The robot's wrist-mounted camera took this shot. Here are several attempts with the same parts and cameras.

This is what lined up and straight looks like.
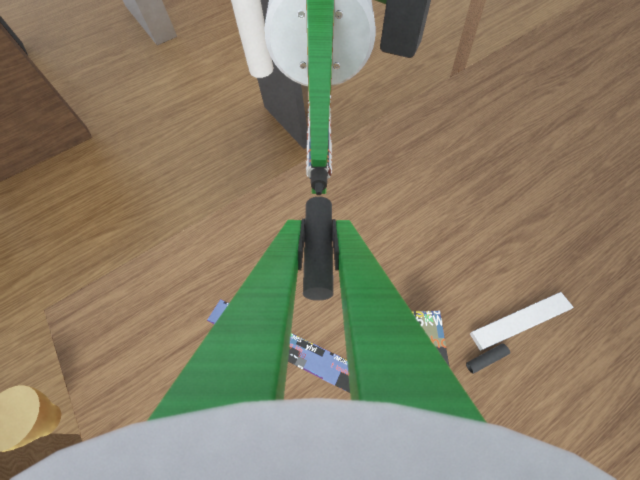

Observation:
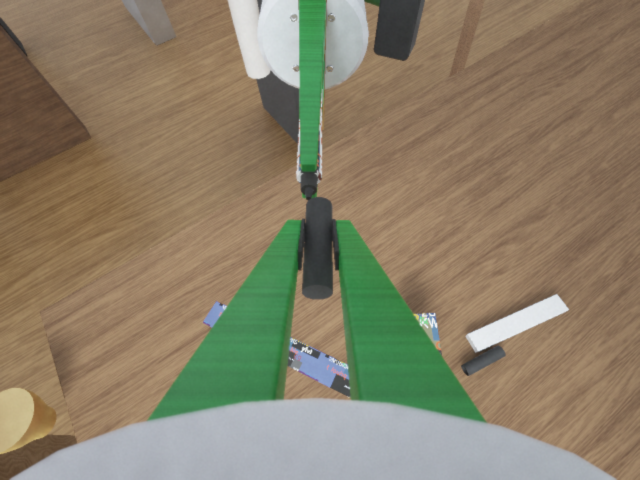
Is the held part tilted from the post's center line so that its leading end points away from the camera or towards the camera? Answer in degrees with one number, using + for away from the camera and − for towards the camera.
+2.6
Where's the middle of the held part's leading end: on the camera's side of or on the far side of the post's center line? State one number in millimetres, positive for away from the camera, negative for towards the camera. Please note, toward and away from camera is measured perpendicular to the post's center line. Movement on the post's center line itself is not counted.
-1

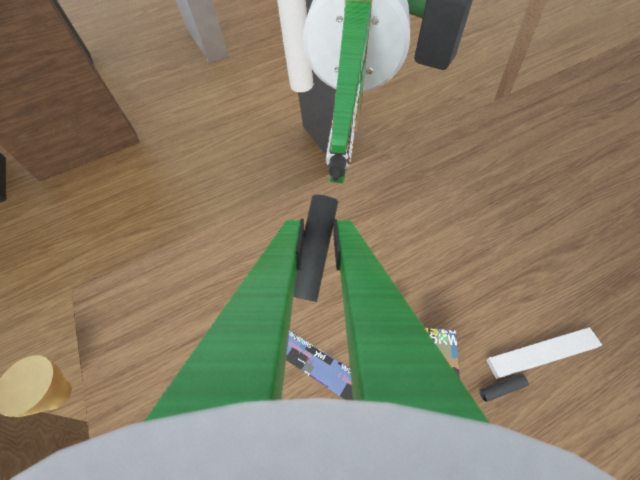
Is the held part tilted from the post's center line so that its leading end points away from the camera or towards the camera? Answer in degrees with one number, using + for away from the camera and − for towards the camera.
-29.9
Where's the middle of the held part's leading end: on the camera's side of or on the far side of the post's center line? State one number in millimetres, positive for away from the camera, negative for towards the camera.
-3

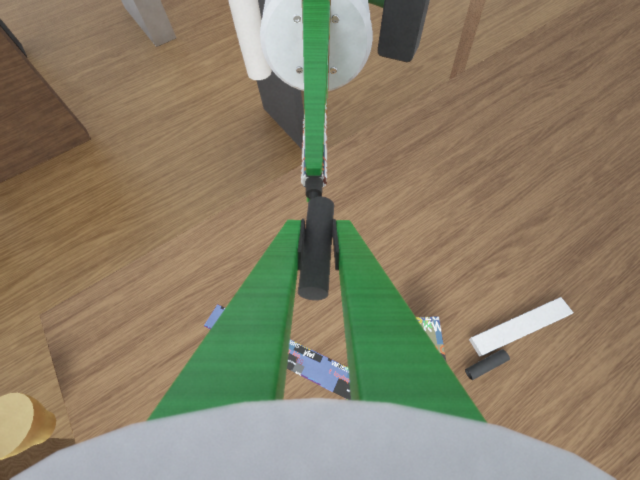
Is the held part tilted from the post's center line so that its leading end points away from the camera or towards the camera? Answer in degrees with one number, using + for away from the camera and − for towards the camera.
0.0
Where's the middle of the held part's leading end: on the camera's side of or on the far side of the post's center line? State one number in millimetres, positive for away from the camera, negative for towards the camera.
0

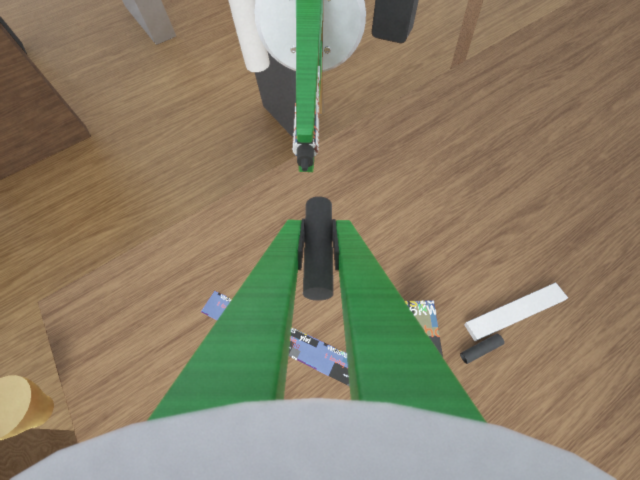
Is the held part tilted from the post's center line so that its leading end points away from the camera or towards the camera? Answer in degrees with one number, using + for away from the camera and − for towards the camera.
-0.2
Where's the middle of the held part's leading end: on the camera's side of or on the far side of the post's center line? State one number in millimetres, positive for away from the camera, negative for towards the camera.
+7

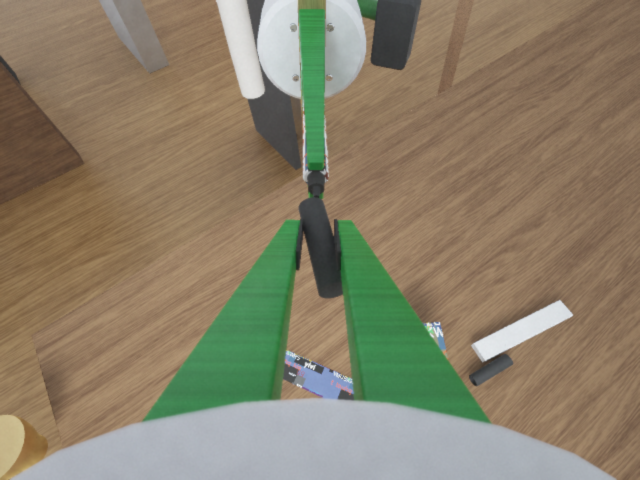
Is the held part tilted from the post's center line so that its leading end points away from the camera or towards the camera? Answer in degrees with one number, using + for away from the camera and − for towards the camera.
-0.3
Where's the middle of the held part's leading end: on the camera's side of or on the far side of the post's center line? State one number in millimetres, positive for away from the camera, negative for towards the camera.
+2
